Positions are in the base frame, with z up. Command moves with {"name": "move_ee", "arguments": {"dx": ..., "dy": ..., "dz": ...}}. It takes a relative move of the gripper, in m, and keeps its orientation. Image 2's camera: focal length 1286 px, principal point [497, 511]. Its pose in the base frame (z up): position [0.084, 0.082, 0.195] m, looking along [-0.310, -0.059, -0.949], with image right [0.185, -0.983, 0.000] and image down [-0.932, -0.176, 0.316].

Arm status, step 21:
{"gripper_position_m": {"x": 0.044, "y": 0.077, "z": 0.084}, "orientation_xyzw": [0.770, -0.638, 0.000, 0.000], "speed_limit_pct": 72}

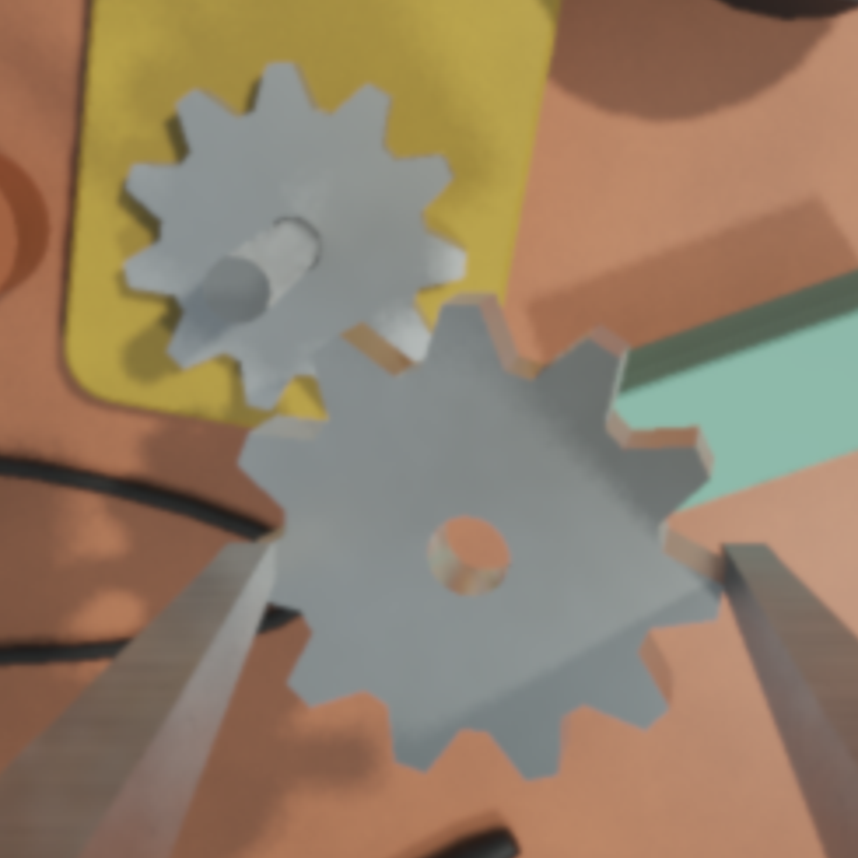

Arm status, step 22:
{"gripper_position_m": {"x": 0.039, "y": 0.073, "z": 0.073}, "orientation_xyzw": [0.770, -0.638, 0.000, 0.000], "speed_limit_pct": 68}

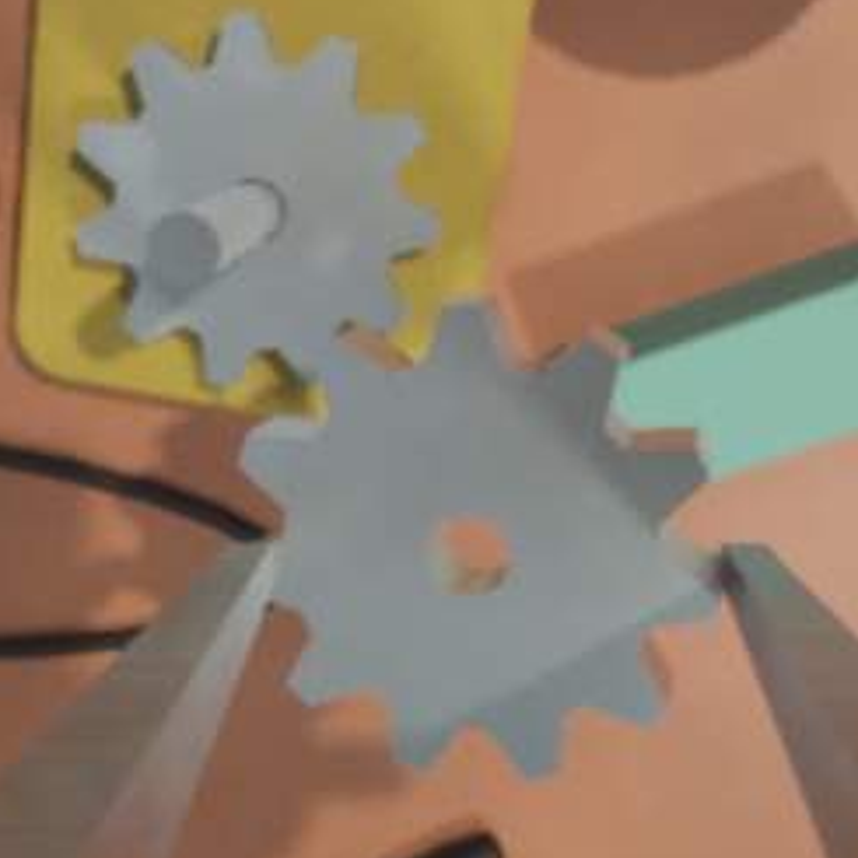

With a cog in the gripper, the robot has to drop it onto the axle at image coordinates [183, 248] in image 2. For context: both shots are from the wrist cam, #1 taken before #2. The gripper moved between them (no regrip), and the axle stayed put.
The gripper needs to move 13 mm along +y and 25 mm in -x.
{"name": "move_ee", "arguments": {"dx": -0.025, "dy": 0.013, "dz": 0.000}}
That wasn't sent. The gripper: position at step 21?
{"x": 0.044, "y": 0.077, "z": 0.084}
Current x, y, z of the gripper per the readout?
{"x": 0.039, "y": 0.073, "z": 0.073}
